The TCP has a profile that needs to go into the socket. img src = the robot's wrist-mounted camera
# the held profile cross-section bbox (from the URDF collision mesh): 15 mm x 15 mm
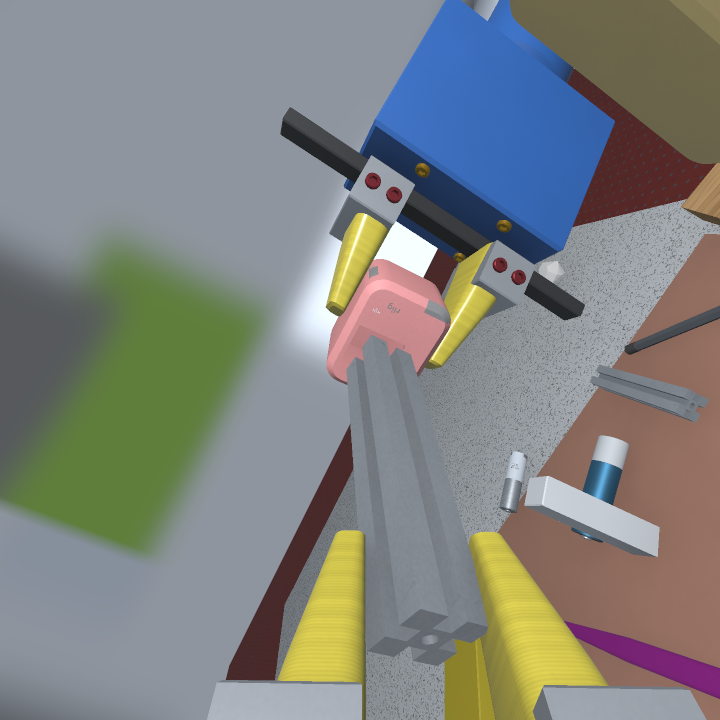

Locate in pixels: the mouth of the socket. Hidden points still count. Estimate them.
(371, 355)
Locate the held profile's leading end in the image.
(378, 362)
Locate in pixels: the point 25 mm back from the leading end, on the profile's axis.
(387, 413)
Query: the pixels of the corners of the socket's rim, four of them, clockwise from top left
(359, 324), (405, 345), (382, 384), (337, 365)
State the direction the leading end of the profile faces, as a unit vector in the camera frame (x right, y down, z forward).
[-0.07, -0.56, 0.83]
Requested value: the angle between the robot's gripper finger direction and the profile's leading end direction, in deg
7 degrees
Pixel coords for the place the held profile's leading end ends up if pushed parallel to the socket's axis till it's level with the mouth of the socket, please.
(377, 354)
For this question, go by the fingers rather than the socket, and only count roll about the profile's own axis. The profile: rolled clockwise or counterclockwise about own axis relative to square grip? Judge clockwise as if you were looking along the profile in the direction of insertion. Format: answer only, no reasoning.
Clockwise
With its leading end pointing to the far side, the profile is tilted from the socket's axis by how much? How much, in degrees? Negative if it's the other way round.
-6
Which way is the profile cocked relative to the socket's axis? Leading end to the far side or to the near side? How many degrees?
Near side, 6 degrees
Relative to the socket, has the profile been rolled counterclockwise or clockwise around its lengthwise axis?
Clockwise
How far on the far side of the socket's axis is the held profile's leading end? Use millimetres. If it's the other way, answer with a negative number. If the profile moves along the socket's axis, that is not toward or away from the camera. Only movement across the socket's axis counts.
0
